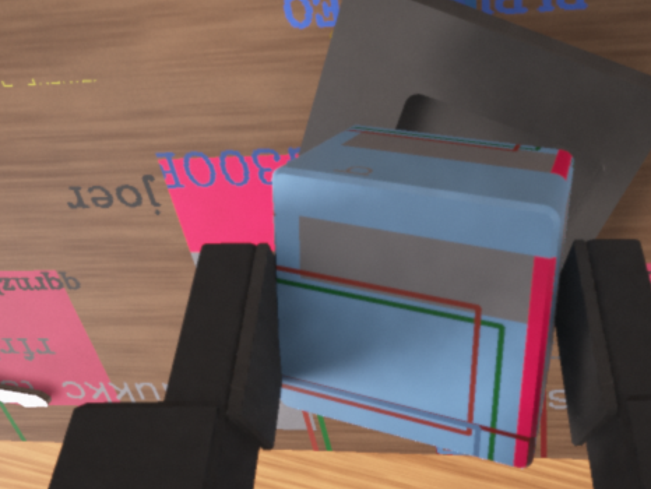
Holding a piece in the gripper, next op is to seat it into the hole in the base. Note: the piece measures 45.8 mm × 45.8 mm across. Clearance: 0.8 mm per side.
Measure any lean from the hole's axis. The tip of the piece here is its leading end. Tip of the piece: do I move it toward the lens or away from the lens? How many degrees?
Toward the lens, 12°
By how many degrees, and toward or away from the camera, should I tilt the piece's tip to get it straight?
12 degrees, toward the camera.
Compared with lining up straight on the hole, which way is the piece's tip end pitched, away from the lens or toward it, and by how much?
Away from the lens, 12°
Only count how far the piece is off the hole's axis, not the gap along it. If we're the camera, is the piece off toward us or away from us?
toward us
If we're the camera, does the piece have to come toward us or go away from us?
away from us
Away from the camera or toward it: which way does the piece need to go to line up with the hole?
away
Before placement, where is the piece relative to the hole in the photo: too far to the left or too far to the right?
It's too far to the left.
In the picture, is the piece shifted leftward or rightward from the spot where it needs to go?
It's shifted leftward.
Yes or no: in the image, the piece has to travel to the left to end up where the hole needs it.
No
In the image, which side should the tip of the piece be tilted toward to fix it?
Left
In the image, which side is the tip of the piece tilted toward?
Right
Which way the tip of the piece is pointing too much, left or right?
It points too much to the right.
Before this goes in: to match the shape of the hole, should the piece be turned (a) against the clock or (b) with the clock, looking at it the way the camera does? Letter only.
b
